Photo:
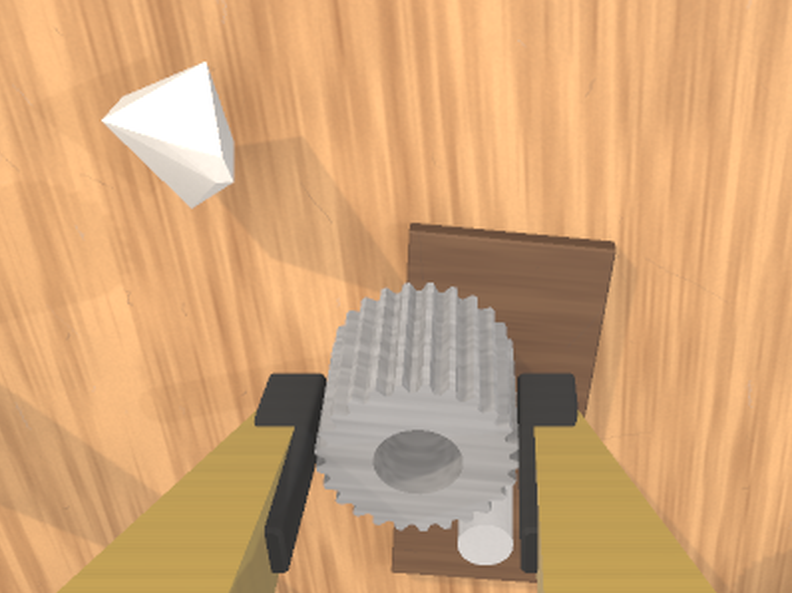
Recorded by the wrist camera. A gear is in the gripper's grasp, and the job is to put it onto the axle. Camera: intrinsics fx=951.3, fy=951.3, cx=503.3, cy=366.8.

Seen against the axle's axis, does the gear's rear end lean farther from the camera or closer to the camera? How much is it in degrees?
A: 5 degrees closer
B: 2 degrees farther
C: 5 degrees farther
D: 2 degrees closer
C
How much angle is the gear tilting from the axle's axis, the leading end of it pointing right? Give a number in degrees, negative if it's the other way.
-2
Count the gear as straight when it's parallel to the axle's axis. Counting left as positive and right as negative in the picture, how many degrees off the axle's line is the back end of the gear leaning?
-2°
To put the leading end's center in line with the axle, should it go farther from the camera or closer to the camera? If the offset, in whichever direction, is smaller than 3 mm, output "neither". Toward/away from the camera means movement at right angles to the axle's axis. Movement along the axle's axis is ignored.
farther
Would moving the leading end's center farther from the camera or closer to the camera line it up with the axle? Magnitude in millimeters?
farther, 39.3 mm
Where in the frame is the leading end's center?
(423, 357)
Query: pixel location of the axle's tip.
(485, 545)
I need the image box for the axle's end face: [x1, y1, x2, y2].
[457, 524, 512, 565]
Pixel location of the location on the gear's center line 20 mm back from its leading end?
(418, 453)
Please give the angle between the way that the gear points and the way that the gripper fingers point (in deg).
6 degrees
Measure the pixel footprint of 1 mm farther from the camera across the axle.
4.3
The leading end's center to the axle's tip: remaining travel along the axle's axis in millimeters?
2.8 mm
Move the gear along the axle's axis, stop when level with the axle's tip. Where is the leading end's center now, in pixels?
(425, 346)
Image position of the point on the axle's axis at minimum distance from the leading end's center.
(485, 557)
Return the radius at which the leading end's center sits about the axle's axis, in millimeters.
41.0 mm
